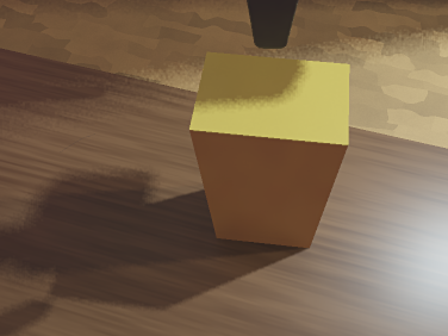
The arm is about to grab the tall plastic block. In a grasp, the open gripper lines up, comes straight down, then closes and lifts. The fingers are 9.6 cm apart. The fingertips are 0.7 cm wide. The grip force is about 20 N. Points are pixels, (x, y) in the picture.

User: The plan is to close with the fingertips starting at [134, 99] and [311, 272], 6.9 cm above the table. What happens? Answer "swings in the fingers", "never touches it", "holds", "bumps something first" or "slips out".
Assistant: slips out
